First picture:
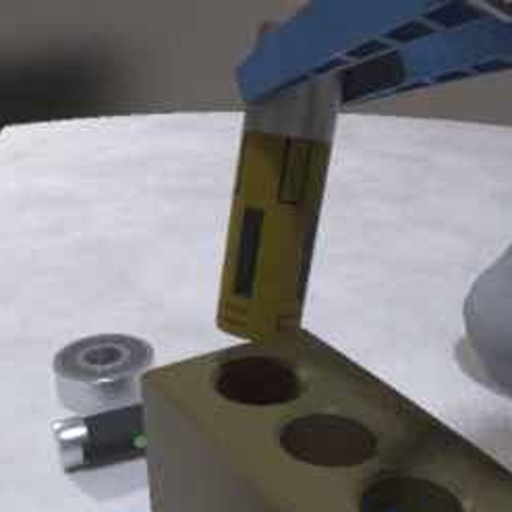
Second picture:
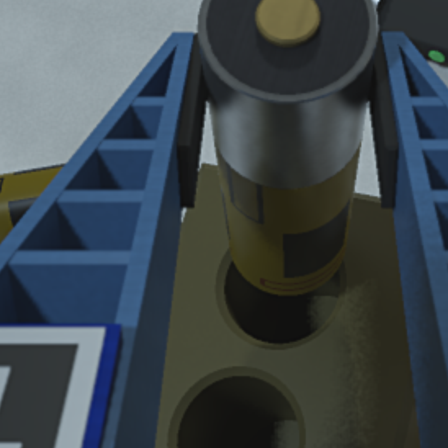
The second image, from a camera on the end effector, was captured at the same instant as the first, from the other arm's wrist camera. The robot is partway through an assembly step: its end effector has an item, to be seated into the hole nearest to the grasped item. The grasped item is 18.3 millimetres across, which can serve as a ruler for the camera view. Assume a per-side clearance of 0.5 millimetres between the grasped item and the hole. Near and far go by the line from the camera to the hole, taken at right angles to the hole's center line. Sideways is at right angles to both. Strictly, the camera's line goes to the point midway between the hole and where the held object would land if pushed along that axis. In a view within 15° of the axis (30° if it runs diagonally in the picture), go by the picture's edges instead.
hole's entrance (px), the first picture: (259,379)
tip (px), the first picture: (256,329)
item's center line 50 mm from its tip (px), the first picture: (293,100)
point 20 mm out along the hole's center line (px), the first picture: (262,295)
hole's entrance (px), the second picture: (280,282)
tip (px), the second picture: (287,238)
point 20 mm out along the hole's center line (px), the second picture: (253,242)
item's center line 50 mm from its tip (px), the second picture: (287,90)
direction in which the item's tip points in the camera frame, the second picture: [0.00, 0.46, 0.89]
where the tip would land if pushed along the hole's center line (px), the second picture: (299,258)
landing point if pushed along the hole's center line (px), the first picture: (256,368)
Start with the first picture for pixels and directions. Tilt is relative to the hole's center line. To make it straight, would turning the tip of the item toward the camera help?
No
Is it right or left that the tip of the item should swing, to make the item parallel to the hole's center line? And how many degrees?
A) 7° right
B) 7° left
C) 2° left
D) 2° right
A
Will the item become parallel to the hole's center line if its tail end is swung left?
yes
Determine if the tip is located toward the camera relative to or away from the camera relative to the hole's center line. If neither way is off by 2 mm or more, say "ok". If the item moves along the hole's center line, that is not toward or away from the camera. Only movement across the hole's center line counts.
away
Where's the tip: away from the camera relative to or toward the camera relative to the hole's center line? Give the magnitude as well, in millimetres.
away, 4.9 mm
